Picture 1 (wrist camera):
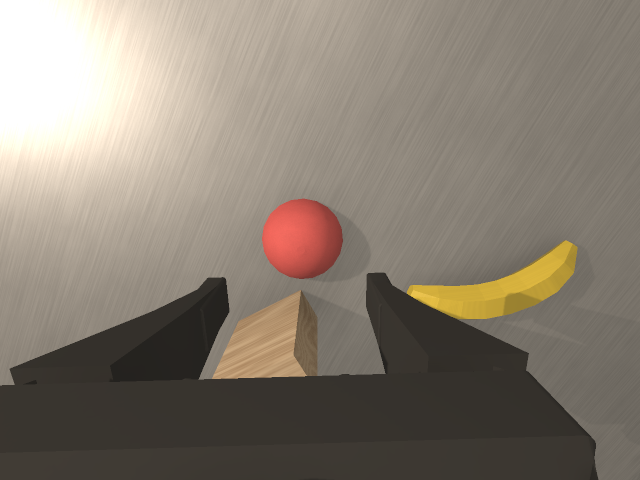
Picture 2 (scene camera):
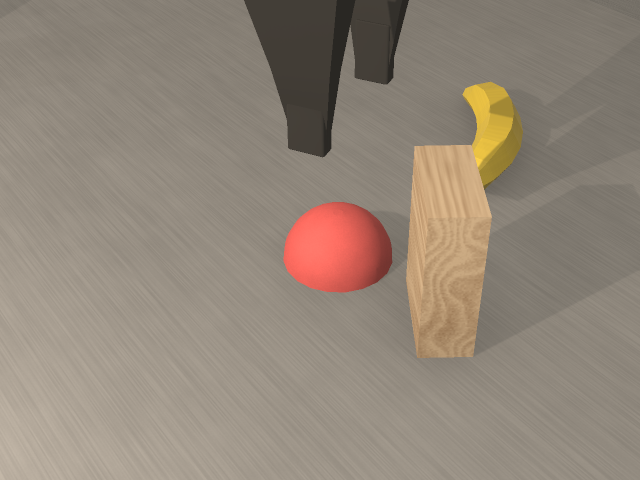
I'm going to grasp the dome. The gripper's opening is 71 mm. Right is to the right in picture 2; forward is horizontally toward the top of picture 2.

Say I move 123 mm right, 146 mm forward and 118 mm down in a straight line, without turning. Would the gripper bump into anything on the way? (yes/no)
yes
